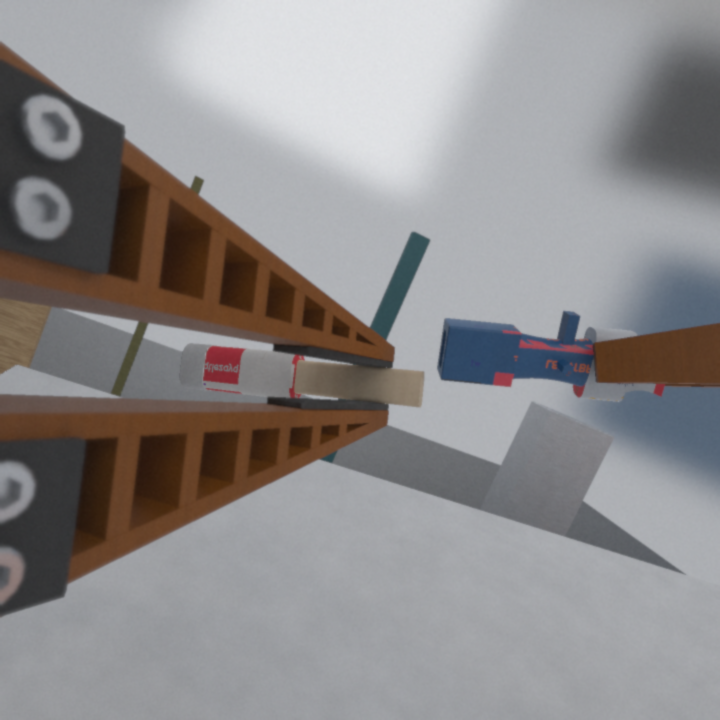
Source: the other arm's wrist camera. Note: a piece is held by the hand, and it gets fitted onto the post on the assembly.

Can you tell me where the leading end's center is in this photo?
[442, 348]
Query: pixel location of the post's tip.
[421, 389]
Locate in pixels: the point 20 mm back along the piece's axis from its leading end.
[518, 356]
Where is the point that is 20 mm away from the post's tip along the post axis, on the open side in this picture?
[500, 397]
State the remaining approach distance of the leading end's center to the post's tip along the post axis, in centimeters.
0.42 cm
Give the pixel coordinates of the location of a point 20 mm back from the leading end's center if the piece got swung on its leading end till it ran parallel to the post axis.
[522, 354]
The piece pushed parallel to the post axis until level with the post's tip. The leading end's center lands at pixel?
[426, 347]
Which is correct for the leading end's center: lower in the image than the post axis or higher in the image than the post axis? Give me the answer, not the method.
higher
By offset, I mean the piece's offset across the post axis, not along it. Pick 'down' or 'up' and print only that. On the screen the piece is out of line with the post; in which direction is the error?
up
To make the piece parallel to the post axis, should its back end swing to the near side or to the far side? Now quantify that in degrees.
near side, 19°
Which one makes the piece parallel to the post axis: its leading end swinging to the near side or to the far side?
far side
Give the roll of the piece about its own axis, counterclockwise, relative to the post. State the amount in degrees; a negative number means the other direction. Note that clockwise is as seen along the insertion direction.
21
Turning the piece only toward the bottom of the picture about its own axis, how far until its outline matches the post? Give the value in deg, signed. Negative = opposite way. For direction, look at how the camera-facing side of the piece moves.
-21
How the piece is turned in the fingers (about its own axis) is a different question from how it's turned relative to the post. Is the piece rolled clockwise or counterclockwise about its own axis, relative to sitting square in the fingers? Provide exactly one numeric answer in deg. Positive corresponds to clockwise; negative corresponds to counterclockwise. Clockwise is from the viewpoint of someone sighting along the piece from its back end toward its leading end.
-21
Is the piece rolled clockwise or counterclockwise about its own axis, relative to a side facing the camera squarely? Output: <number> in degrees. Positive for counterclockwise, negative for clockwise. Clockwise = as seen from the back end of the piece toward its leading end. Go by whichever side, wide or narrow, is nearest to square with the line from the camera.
17
